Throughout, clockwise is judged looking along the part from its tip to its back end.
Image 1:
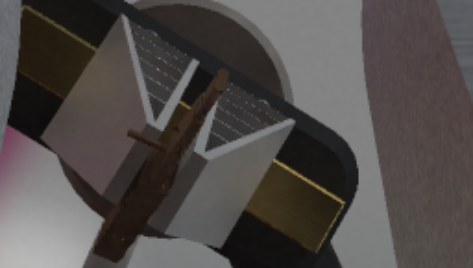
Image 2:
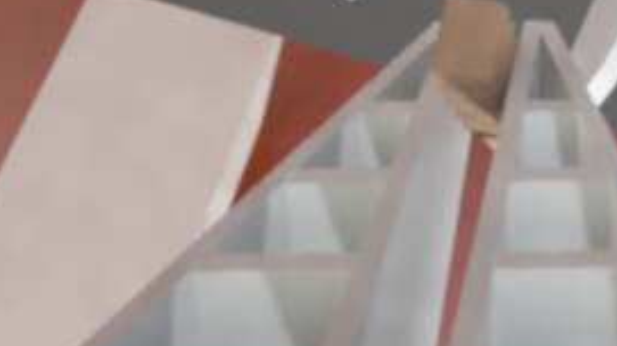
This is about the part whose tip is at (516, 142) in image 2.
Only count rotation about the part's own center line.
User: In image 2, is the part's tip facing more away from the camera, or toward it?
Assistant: Away
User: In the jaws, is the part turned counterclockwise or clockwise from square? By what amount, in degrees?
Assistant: 9° counterclockwise
